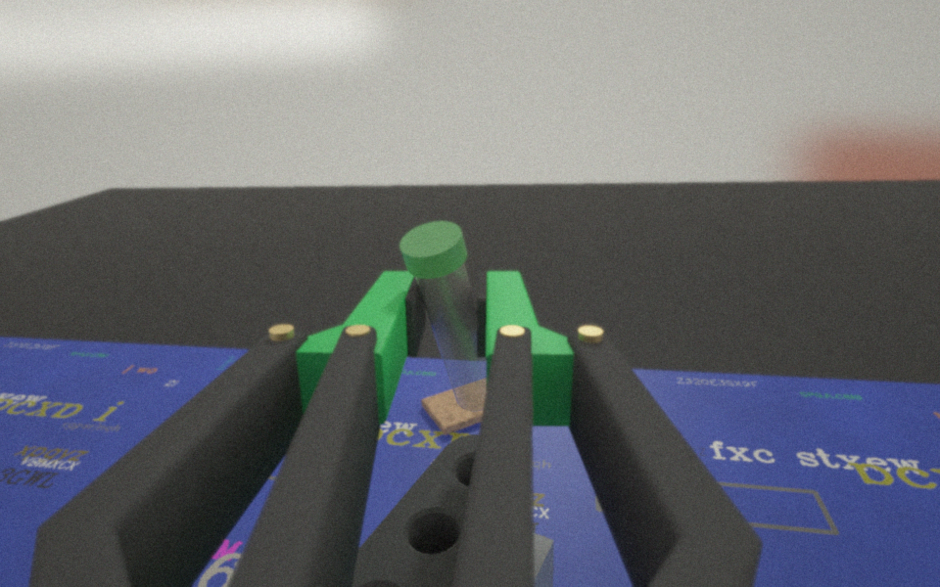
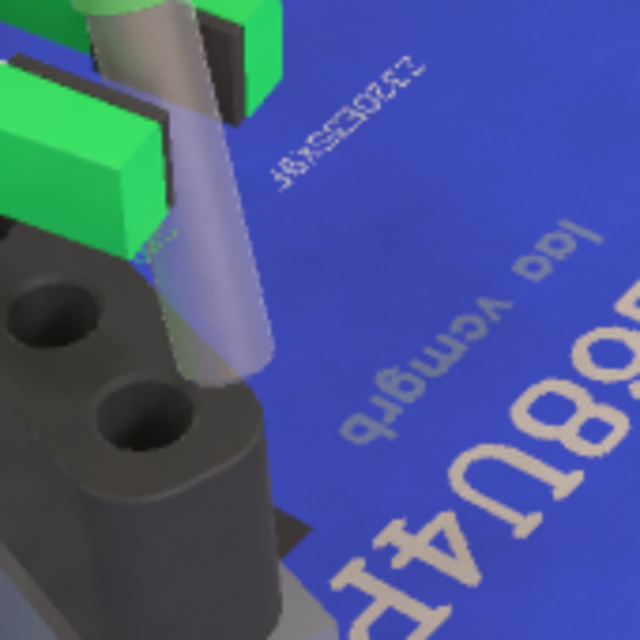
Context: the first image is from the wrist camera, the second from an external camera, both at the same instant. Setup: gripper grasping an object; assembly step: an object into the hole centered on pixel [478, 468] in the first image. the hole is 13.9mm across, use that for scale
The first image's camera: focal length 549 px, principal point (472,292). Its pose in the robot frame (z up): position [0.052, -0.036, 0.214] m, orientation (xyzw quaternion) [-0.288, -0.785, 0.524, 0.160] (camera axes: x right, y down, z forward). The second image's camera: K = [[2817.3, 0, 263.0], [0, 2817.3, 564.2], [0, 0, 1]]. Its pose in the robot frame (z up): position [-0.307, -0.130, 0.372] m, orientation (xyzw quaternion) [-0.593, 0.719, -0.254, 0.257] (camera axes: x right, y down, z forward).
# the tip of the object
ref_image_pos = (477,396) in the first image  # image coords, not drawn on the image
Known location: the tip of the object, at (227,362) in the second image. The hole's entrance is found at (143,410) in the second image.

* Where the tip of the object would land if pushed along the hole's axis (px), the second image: (236,445)
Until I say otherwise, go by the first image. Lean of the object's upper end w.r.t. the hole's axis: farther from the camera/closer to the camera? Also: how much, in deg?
Closer, 14 deg
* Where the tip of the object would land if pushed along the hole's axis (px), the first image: (479,436)
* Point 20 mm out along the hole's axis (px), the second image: (128,304)
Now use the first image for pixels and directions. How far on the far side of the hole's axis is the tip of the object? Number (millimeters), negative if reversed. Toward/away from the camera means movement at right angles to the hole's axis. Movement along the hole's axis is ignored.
15.0
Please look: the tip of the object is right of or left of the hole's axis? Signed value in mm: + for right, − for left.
1.0
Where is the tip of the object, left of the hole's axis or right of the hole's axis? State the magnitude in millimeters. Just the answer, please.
Right, 1.0 mm
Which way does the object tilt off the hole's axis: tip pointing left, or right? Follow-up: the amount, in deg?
Right, 9 deg
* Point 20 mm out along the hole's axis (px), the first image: (474,414)
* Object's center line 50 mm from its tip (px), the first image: (440,270)
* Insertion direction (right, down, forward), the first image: [0.05, 0.92, 0.40]
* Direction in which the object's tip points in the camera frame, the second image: [0.21, 0.82, 0.53]
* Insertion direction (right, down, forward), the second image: [0.07, 0.67, 0.74]
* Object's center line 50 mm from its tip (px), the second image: (140,13)
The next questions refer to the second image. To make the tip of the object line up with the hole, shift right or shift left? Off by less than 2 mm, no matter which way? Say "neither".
Left
